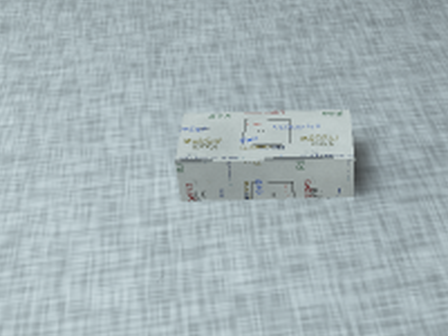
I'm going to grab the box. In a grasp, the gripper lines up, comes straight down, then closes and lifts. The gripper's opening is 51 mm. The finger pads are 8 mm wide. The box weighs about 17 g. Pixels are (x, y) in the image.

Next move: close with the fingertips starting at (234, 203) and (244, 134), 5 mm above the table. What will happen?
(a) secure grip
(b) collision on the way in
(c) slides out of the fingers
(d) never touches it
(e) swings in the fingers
a
